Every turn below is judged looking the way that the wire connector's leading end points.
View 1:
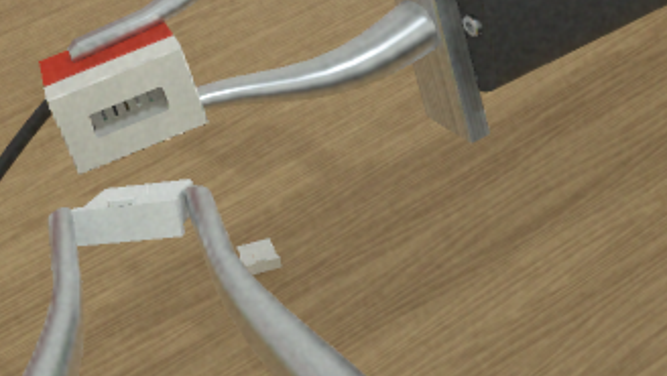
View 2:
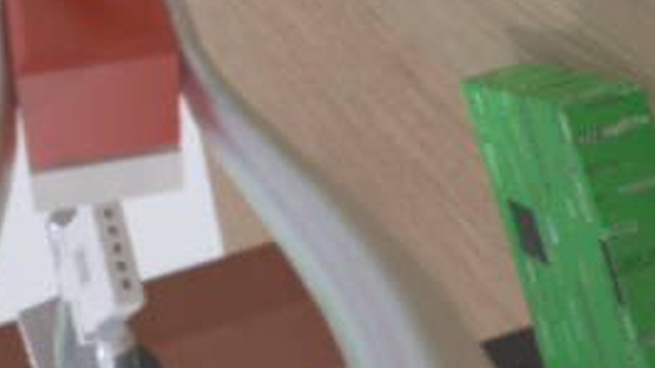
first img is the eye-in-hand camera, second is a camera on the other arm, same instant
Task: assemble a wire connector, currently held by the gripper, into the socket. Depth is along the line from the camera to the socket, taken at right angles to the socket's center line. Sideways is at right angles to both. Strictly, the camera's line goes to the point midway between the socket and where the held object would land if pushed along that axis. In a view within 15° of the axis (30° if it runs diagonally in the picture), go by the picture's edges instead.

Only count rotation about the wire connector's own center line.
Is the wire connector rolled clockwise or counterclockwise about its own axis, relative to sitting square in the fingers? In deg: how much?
1° counterclockwise

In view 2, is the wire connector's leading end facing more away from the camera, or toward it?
Toward
